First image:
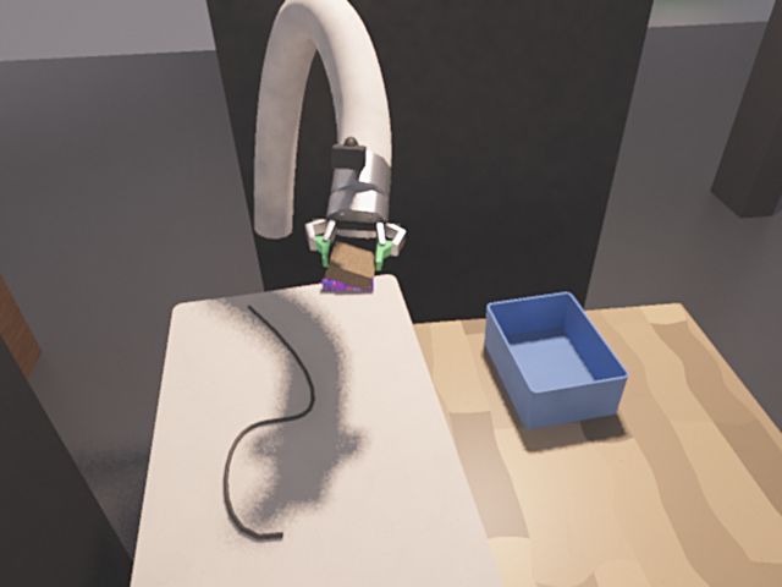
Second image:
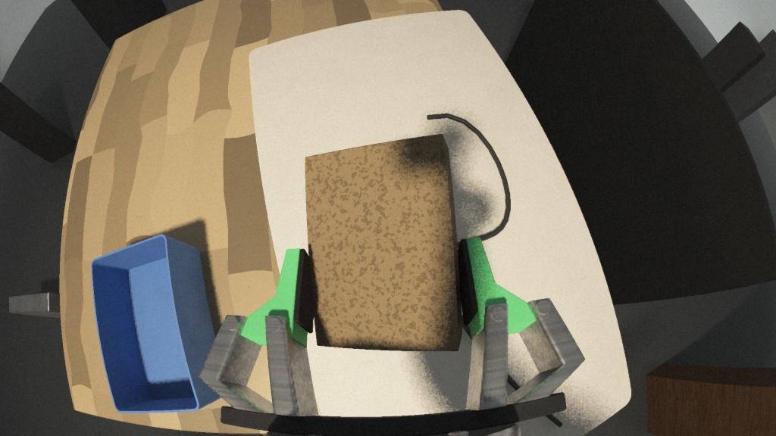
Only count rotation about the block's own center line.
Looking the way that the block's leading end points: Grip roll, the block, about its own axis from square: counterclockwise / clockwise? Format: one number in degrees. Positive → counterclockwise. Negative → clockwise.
15
